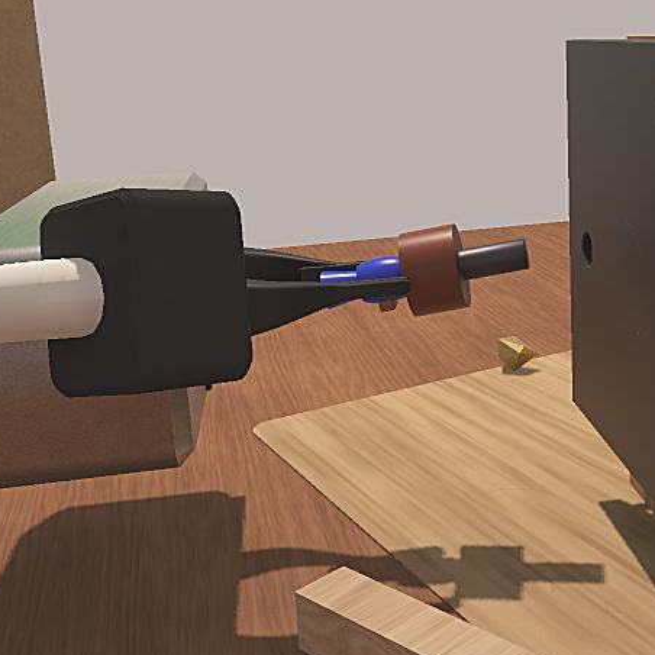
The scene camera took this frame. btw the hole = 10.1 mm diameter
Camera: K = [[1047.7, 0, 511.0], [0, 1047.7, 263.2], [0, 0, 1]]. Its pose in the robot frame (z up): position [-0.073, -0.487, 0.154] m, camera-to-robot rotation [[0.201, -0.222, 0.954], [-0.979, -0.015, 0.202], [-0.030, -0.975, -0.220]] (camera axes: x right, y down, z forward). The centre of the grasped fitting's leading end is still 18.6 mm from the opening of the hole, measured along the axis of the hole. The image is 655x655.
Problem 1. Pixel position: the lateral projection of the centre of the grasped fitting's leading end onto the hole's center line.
[527, 253]

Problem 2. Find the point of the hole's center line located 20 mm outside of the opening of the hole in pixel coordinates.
[522, 254]

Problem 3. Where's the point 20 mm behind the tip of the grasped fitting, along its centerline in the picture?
[461, 265]

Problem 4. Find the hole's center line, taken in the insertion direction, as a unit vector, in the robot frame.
[0.40, -0.91, 0.00]

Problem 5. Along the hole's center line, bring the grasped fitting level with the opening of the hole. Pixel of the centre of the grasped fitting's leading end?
[586, 248]

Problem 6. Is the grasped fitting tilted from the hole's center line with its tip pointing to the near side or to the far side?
Near side

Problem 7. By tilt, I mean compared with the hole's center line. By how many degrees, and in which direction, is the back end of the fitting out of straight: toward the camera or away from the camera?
15.8°, away from the camera

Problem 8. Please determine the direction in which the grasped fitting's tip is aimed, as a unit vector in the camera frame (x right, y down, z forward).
[0.98, -0.18, -0.07]

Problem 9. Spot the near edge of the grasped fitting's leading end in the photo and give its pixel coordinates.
[526, 253]

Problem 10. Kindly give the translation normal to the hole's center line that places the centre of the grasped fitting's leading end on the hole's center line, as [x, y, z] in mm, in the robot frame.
[-0.1, 0.0, -0.2]

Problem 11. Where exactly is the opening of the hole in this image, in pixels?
[586, 249]

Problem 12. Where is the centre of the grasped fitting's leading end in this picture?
[527, 253]

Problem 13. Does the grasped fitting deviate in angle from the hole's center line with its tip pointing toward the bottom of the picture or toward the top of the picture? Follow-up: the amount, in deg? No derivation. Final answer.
Up, 6.2°

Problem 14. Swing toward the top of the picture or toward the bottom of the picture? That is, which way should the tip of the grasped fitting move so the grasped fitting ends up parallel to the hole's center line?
Down

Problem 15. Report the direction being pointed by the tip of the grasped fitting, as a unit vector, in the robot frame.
[0.17, -0.97, 0.16]
